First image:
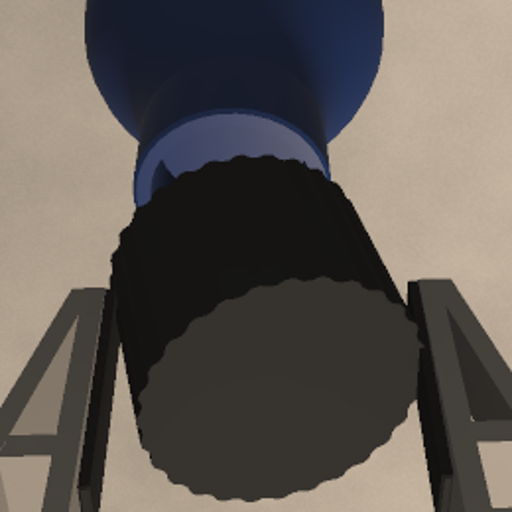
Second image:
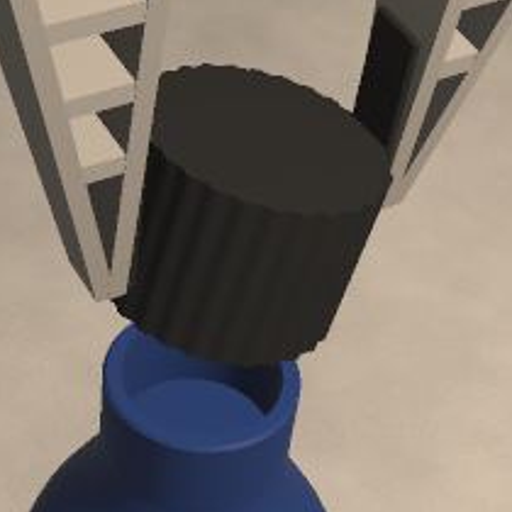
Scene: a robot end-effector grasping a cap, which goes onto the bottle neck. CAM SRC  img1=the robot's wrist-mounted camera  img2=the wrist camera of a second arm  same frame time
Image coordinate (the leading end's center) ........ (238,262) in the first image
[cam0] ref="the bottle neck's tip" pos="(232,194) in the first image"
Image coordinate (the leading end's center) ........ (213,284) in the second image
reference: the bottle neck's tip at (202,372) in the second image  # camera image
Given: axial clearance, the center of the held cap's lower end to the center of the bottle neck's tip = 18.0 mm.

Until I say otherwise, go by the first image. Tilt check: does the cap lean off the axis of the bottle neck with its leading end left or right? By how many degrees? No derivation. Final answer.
left, 13°
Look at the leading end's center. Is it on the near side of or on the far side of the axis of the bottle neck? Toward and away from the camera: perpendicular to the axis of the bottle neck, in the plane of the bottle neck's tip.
near side
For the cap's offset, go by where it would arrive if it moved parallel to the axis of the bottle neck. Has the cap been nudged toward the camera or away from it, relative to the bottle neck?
Toward it
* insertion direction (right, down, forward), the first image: [-0.04, -0.50, 0.87]
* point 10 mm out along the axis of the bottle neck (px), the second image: (207,328)
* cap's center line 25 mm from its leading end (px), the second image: (262,145)
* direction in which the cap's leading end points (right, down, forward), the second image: [-0.24, 0.73, 0.64]
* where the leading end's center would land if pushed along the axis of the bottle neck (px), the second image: (204,365)
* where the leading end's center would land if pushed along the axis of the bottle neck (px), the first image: (238,187)
